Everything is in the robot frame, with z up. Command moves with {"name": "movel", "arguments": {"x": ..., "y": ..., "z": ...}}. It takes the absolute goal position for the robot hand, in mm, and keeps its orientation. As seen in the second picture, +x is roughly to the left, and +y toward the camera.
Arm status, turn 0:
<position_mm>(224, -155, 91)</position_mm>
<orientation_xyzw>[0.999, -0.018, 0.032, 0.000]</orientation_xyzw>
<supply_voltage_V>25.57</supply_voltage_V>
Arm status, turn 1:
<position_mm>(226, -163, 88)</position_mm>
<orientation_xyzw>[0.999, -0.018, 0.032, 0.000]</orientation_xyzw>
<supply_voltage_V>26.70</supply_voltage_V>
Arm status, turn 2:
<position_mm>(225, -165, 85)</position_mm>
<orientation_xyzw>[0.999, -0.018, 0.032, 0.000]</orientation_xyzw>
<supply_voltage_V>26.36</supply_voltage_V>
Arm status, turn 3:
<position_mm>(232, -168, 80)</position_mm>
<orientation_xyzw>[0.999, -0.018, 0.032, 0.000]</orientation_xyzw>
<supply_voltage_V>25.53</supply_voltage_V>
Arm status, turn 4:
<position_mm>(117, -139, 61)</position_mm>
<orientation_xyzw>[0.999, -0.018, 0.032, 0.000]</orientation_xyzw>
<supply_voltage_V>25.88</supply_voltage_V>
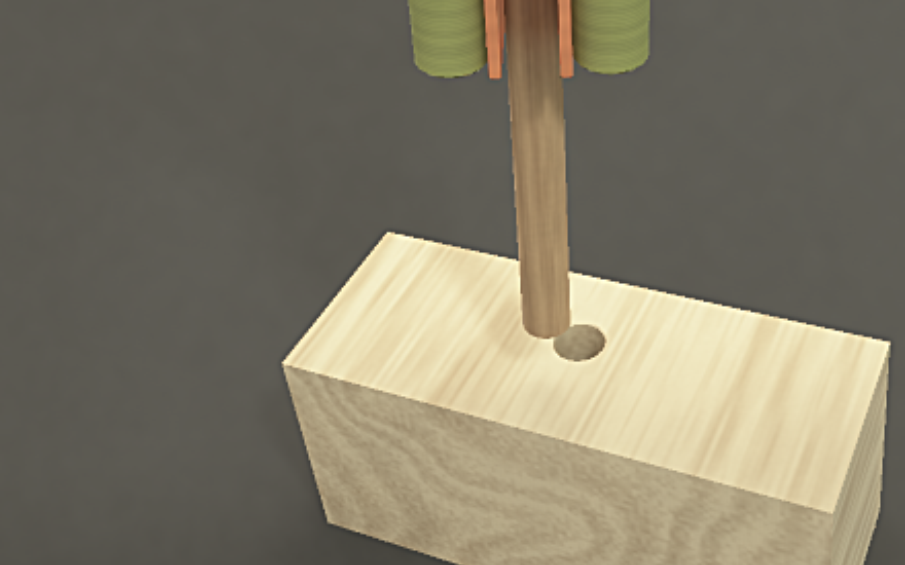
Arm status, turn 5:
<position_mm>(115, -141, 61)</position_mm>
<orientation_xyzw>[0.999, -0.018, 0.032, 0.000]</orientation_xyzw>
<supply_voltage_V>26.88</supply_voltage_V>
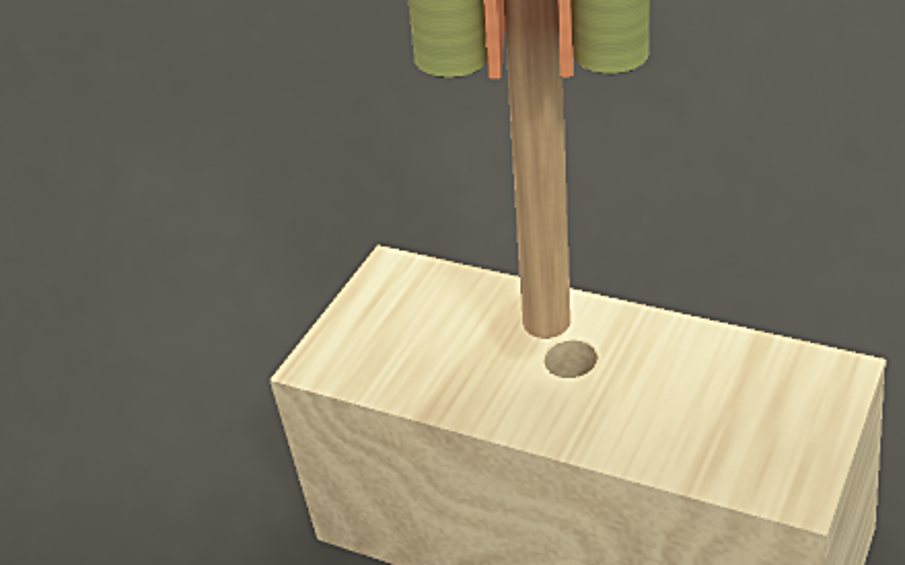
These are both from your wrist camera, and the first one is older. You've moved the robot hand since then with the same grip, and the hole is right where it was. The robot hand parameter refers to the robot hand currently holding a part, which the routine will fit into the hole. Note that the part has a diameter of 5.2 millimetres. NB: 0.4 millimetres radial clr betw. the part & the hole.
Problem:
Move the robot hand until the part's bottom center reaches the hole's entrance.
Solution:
{"name": "movel", "arguments": {"x": 113, "y": -145, "z": 52}}
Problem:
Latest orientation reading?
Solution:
[0.999, -0.018, 0.032, 0.000]
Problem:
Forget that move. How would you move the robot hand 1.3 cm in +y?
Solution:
{"name": "movel", "arguments": {"x": 115, "y": -128, "z": 61}}
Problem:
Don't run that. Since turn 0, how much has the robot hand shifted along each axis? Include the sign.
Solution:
(-109, 14, -30)
